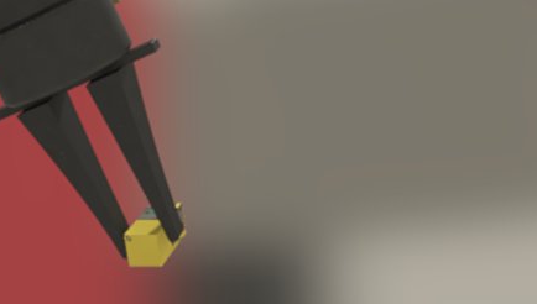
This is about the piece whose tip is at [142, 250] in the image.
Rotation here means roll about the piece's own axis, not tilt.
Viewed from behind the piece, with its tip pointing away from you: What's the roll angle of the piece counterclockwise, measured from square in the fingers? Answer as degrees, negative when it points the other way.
18
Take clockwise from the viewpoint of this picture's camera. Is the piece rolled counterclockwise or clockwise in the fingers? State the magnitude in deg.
Clockwise, 18°
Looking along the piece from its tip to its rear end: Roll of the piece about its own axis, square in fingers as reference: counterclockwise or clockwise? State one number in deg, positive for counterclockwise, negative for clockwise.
-18
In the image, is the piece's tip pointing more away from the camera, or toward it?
Toward
